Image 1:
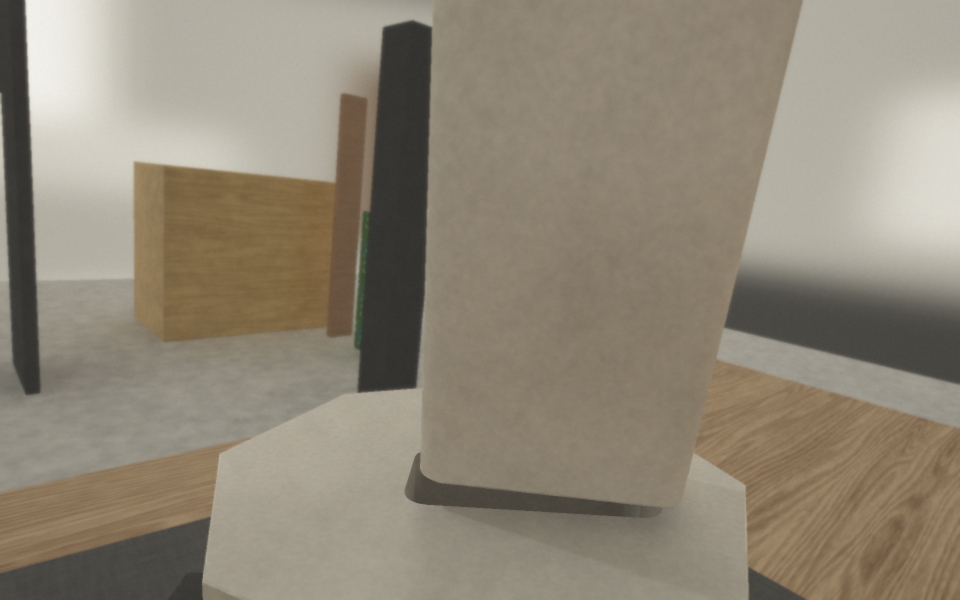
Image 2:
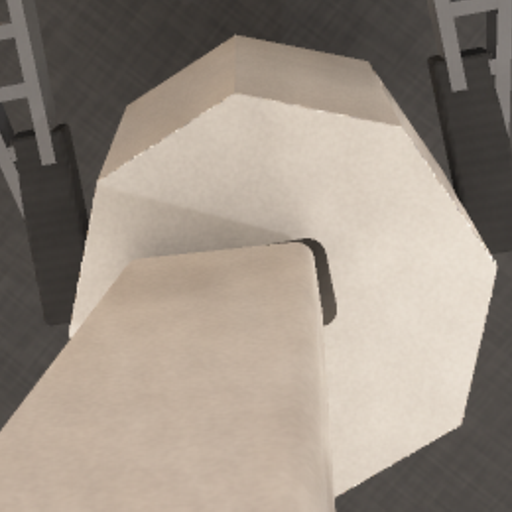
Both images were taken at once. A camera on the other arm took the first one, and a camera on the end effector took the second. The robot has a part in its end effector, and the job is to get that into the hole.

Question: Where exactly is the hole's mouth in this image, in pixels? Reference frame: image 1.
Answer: (530, 479)
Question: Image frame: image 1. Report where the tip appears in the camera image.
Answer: (547, 462)
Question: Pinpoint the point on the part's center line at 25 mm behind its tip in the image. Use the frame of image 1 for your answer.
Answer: (571, 276)
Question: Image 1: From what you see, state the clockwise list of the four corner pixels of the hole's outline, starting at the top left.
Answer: (417, 447), (637, 460), (668, 519), (400, 503)
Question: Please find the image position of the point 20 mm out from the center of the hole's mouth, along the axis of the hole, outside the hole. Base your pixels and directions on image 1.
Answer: (540, 331)
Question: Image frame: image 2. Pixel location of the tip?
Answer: (222, 294)
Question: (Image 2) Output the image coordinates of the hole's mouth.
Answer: (236, 295)
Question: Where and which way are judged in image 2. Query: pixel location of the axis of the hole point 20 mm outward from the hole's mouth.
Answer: (235, 352)
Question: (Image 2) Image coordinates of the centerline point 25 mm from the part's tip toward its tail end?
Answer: (209, 335)
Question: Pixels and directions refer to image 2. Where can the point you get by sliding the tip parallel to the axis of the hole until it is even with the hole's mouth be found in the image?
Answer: (222, 285)
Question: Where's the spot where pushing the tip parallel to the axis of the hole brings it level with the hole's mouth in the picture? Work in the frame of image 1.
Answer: (545, 488)
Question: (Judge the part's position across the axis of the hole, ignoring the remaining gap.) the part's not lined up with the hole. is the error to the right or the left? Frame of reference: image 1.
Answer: to the right
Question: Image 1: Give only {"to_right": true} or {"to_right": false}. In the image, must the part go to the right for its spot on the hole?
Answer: {"to_right": false}
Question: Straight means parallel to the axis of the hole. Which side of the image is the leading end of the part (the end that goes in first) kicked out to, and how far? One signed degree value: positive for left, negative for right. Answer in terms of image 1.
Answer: 2.2°
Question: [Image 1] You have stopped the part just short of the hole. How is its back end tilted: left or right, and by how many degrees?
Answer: Right, 2.2°
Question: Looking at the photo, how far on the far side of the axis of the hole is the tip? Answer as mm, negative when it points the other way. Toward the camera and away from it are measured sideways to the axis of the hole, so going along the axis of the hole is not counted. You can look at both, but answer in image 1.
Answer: -1.7
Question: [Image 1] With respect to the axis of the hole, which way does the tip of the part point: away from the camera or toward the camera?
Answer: away
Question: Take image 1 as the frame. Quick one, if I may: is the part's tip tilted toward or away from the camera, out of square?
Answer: Away
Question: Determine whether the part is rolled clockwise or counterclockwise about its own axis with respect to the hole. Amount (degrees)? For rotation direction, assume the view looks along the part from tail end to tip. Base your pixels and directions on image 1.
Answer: clockwise, 3.0°
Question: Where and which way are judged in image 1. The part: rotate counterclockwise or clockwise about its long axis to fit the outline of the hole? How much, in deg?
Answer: counterclockwise, 3.0°
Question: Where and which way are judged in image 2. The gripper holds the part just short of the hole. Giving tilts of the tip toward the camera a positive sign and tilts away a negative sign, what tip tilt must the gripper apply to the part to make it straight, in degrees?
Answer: +10.7°
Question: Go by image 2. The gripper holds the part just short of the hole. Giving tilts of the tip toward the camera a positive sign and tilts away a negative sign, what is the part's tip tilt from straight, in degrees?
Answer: -10.7°
